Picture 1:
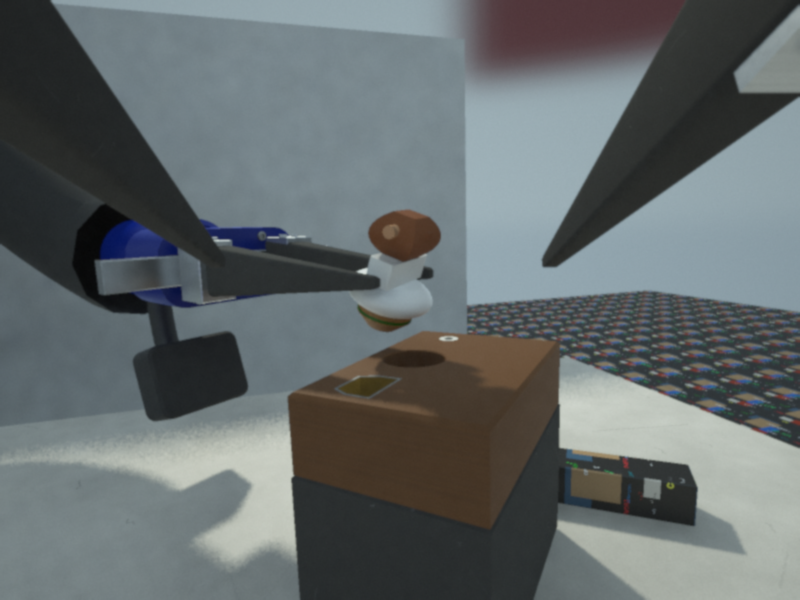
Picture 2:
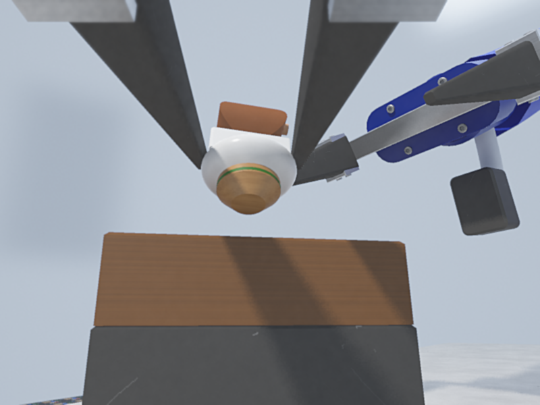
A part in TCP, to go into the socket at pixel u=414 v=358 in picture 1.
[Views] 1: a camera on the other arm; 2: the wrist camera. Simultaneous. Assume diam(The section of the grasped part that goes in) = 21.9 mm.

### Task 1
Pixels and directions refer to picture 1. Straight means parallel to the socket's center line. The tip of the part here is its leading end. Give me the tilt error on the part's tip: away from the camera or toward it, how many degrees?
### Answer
Away from the camera, 13°
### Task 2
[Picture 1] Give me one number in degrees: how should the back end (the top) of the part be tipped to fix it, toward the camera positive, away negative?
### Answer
-13°
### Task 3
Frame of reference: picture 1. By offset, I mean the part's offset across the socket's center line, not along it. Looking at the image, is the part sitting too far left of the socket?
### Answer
Yes
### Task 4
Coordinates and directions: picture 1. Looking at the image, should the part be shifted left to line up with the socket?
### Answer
No
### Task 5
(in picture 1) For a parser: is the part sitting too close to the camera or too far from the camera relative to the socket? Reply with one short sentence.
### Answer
It is too far from the camera.
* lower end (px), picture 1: [381, 325]
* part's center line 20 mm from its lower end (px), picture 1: [394, 279]
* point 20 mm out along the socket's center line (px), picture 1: [412, 306]
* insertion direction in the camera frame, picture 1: [0.03, 0.99, 0.16]
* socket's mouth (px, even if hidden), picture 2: [250, 246]
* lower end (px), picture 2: [248, 204]
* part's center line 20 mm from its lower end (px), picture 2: [249, 161]
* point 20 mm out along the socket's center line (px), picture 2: [250, 194]
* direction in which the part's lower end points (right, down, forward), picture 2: [0.01, 0.79, -0.62]
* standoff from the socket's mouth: 11.1 mm
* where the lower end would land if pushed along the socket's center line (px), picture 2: [248, 237]
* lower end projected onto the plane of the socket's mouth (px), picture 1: [382, 352]
